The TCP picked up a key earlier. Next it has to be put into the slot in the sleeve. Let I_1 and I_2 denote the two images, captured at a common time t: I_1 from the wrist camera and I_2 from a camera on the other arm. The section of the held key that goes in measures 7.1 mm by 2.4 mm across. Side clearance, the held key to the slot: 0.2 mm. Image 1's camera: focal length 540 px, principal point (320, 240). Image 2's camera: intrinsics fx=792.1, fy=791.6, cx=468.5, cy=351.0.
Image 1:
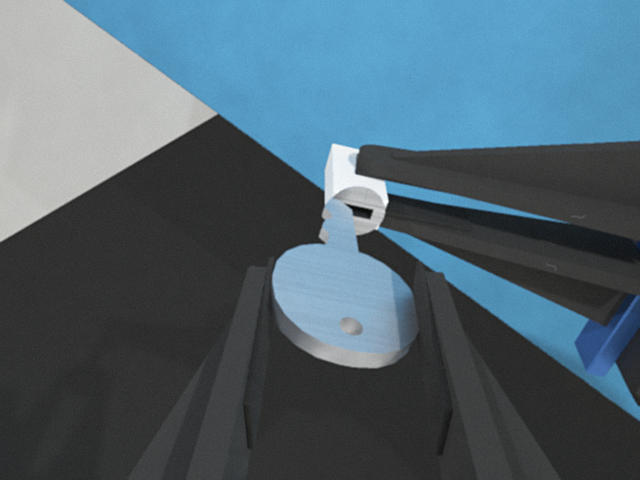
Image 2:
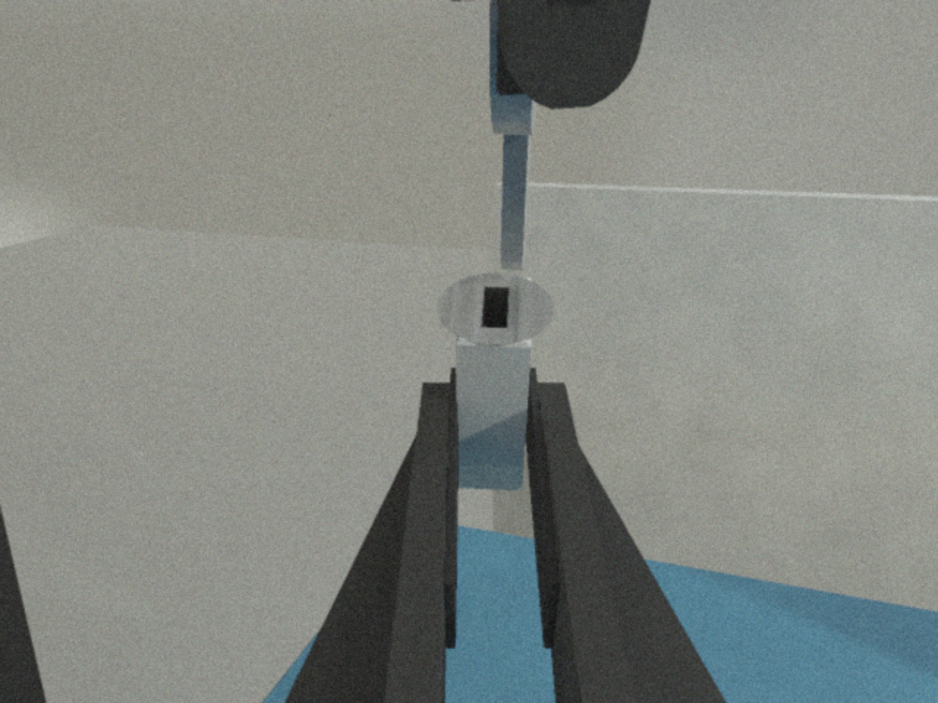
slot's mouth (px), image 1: (356, 211)
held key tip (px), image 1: (333, 203)
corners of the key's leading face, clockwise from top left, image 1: (330, 198), (340, 200), (336, 209), (327, 207)
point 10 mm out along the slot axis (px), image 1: (358, 236)
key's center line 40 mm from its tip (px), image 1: (348, 335)
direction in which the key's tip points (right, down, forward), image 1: [-0.04, -0.59, 0.81]
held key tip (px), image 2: (513, 264)
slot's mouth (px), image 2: (495, 307)
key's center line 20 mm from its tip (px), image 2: (519, 100)
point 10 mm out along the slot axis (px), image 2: (497, 230)
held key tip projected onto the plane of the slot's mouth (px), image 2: (512, 277)
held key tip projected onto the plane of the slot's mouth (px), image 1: (333, 199)
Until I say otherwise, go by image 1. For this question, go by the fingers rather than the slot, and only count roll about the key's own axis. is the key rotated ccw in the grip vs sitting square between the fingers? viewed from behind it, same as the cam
no
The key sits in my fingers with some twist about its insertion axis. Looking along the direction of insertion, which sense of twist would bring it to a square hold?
Counterclockwise
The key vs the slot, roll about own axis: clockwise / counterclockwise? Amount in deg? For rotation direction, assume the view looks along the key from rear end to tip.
clockwise, 3°
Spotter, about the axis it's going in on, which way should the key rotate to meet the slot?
Counterclockwise
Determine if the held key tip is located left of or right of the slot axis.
left
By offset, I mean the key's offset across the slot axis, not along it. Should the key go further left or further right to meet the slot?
right
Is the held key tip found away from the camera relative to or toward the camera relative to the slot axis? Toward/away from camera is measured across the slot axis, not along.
toward
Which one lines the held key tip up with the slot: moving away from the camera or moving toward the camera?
away
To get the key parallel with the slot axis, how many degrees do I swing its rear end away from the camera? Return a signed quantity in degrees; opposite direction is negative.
-1
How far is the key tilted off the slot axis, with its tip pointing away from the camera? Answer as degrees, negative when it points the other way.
-1
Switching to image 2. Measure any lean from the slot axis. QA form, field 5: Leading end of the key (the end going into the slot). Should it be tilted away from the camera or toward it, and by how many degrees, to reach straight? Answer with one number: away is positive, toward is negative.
-3°
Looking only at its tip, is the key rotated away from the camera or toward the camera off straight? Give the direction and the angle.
Away from the camera, 3°
